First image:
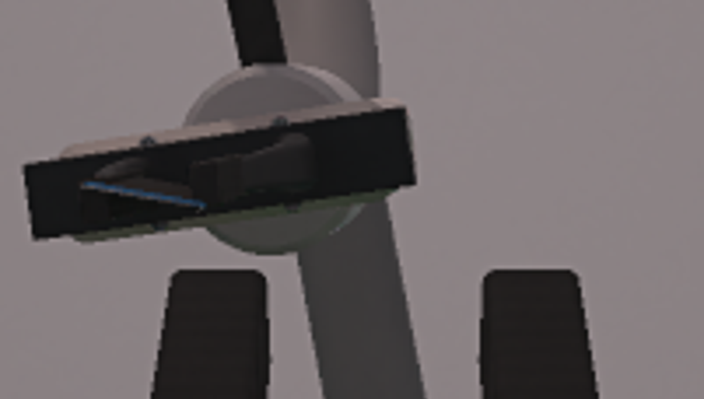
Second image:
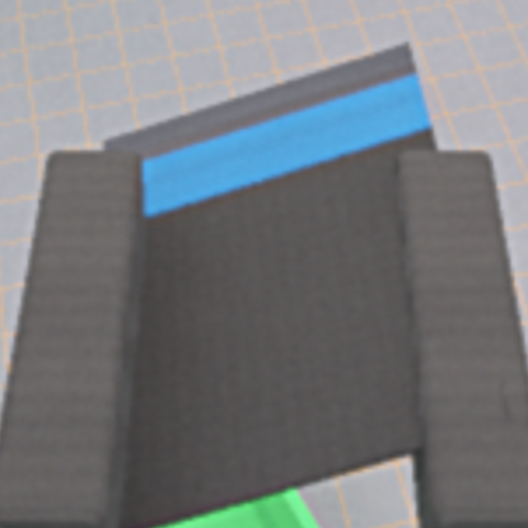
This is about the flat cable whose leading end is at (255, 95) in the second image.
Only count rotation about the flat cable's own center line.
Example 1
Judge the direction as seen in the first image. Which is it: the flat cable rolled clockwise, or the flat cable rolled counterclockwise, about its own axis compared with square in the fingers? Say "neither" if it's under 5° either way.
Clockwise
